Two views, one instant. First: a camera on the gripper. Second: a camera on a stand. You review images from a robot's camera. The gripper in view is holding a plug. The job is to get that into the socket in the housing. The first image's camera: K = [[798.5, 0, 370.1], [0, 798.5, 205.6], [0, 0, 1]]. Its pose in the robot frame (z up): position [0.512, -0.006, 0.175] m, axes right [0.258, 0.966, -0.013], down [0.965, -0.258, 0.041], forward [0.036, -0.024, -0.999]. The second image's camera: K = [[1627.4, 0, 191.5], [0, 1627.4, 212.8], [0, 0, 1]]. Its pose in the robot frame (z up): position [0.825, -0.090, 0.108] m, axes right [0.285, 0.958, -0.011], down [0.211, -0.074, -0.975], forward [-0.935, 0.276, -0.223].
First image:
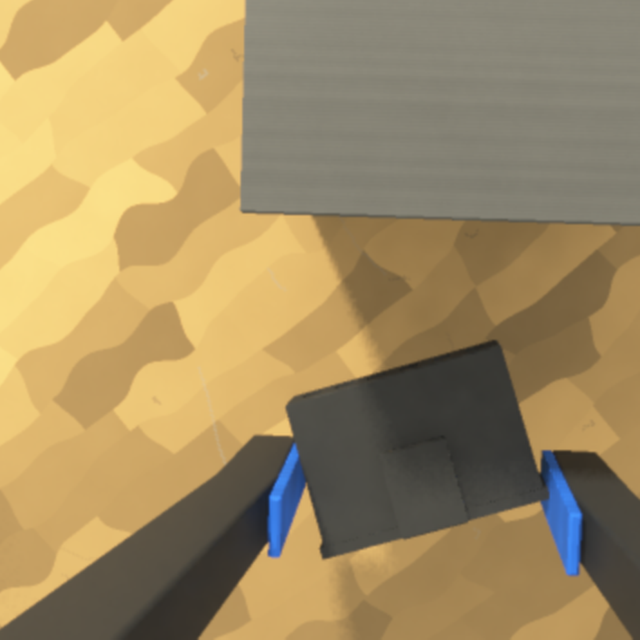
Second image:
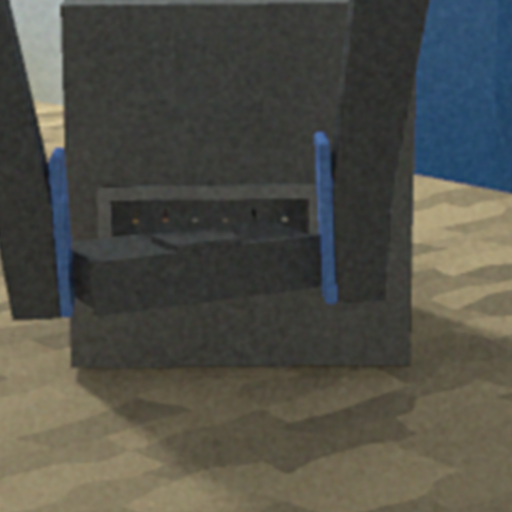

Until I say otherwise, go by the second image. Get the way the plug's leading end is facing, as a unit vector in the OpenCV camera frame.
[-0.30, -0.11, 0.95]
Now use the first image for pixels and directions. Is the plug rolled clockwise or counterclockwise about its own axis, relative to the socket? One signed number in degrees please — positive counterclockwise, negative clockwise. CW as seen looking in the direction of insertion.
2.7
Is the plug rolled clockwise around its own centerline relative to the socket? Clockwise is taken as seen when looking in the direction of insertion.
No
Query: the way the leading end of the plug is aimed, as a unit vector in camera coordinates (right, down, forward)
[-0.28, -0.96, 0.07]
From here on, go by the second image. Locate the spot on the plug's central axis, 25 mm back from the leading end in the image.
(207, 273)
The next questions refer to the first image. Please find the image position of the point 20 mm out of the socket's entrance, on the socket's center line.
(441, 325)
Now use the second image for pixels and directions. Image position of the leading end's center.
(165, 253)
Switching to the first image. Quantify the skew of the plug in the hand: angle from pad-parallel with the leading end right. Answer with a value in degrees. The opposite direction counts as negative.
-18.2
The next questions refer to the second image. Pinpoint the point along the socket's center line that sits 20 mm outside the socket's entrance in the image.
(210, 246)
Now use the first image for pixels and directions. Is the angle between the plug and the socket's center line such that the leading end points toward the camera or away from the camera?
Away
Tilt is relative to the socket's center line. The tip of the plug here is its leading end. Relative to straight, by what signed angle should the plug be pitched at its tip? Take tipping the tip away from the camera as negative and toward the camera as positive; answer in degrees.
+5.3°
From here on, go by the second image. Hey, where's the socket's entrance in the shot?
(210, 221)
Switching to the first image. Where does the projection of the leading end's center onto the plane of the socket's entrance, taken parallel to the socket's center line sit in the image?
(398, 212)
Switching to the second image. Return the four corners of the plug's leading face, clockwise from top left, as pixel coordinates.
(59, 243), (263, 219), (266, 264), (63, 289)
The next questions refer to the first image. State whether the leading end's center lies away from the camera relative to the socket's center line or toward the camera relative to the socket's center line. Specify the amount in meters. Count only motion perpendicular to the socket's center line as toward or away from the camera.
Toward, 0.0012 m
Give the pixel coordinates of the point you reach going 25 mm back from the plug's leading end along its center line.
(432, 509)
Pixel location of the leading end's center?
(392, 371)
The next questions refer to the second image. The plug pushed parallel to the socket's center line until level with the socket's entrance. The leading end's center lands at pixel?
(167, 218)
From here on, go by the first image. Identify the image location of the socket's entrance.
(445, 213)
